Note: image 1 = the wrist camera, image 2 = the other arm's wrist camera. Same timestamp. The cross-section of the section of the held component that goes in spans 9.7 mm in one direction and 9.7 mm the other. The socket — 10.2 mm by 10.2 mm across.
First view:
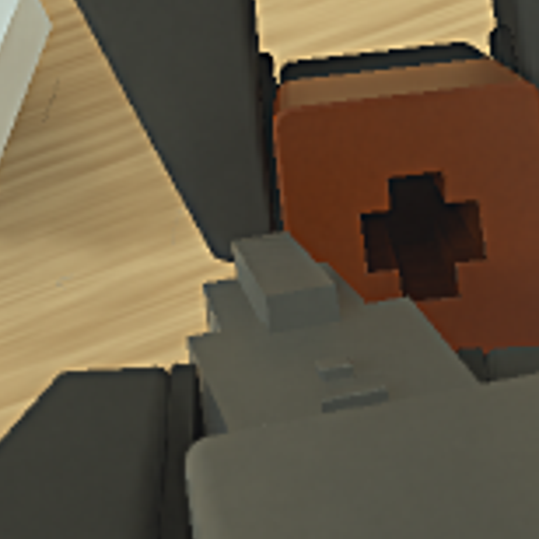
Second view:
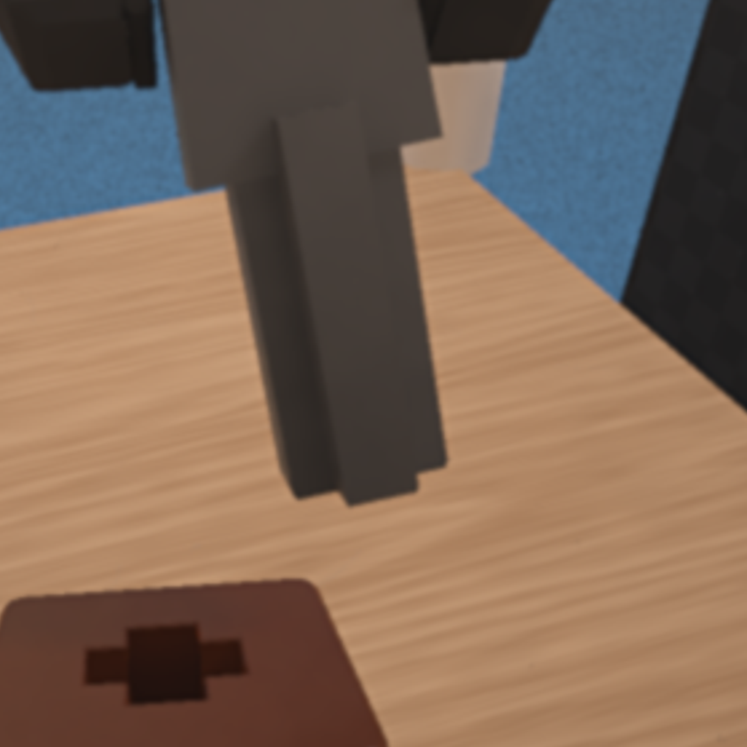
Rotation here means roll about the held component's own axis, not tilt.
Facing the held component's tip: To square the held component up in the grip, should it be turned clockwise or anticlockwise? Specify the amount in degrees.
anticlockwise, 4.8°

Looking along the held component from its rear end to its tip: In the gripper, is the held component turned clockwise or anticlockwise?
anticlockwise

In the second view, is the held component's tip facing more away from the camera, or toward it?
away

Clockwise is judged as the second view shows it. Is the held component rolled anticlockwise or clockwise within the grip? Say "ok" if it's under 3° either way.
anticlockwise
